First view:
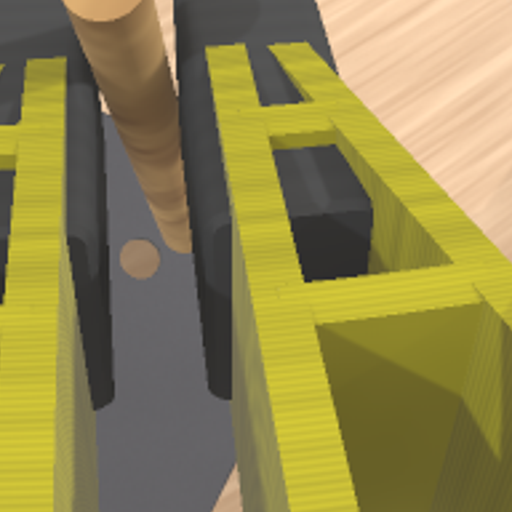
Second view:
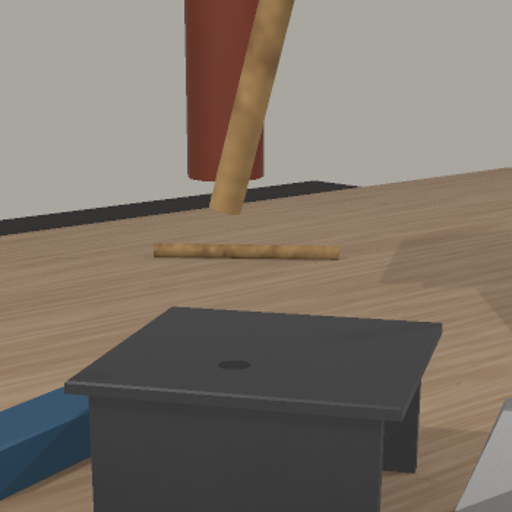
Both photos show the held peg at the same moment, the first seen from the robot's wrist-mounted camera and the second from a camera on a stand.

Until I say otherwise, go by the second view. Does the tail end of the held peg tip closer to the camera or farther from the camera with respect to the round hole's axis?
Closer
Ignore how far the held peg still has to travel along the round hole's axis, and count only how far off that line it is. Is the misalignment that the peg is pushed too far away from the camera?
No
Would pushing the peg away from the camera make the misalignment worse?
No
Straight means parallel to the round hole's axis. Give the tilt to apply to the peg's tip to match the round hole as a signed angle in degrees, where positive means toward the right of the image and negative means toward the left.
+14°
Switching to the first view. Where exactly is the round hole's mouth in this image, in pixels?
[141, 258]
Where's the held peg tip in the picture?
[185, 231]
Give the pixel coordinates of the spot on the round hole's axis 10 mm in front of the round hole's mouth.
[150, 250]
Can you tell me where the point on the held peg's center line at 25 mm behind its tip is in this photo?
[167, 179]
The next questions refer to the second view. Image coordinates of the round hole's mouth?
[234, 364]
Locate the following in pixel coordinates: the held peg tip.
[224, 210]
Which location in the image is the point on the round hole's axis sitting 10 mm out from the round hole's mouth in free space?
[234, 310]
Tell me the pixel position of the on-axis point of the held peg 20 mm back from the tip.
[254, 91]
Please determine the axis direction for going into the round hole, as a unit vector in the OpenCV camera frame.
[0.01, 0.94, 0.35]
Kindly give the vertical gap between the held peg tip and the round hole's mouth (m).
0.0275
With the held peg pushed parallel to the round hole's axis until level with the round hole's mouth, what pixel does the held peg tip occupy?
[225, 366]
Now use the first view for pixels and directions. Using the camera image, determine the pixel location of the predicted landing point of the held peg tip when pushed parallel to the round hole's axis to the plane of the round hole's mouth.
[152, 254]
